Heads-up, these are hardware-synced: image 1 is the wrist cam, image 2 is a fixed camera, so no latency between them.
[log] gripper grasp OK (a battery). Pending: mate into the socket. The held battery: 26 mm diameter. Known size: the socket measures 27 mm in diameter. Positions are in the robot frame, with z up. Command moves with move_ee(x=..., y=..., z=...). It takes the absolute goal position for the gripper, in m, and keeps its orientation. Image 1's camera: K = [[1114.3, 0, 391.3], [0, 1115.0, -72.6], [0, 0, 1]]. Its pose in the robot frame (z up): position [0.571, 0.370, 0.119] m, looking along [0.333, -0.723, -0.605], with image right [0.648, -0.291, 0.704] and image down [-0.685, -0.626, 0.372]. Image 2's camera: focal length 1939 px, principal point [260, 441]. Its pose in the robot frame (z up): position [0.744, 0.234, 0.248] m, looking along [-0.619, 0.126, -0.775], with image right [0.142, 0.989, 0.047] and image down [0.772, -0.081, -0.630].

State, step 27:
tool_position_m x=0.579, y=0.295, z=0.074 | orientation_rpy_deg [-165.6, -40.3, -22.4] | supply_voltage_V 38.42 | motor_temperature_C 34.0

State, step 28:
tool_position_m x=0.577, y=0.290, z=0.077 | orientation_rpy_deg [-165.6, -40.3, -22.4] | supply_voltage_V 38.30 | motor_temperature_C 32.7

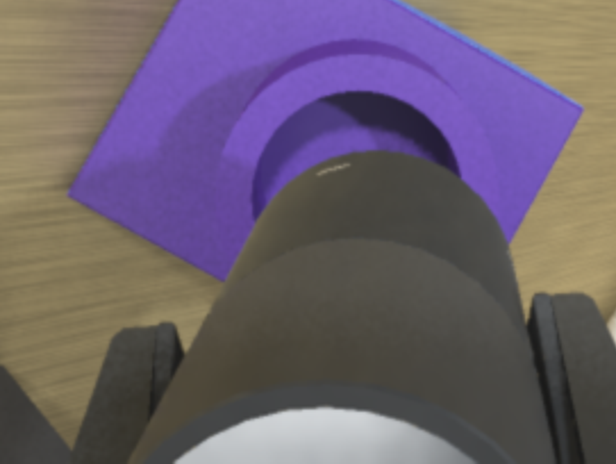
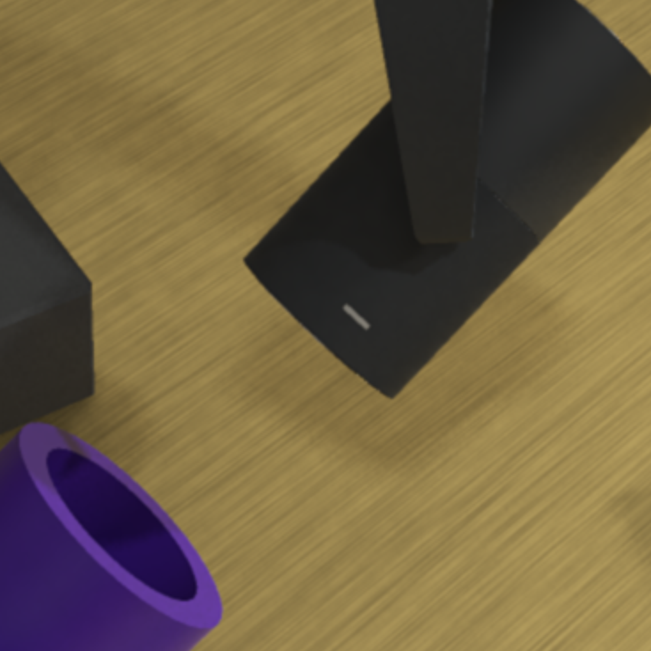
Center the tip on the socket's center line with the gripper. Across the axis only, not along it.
move_ee(x=0.576, y=0.290, z=0.076)

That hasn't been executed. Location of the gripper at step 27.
x=0.579, y=0.295, z=0.074
